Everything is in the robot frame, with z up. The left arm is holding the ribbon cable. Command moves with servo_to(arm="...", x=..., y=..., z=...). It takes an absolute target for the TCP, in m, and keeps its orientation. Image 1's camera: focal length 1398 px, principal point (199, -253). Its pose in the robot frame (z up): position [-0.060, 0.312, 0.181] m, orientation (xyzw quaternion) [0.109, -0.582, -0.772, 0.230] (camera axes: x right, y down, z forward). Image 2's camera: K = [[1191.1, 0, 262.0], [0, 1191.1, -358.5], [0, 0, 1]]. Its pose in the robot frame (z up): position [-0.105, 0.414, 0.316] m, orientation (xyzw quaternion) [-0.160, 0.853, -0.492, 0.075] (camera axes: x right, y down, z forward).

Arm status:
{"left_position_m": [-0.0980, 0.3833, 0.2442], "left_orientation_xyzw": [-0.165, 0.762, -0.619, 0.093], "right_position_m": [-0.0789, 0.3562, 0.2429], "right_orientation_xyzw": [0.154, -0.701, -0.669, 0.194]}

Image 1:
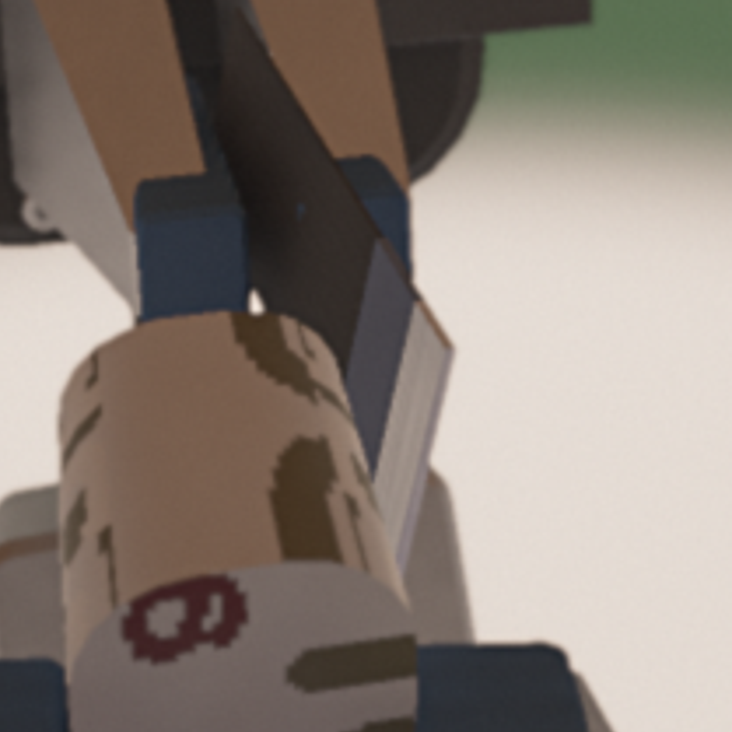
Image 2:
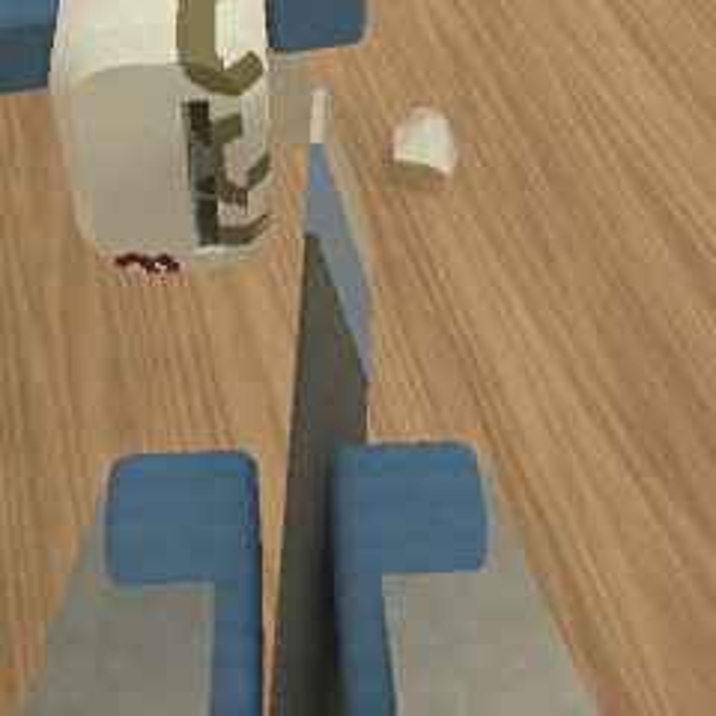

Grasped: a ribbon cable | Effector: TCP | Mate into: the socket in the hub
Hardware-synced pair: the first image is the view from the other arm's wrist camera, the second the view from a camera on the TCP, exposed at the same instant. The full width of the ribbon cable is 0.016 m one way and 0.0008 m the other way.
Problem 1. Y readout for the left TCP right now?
0.3833
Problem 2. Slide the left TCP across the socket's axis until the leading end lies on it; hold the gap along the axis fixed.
servo_to(arm="left", x=-0.0889, y=0.3868, z=0.2418)
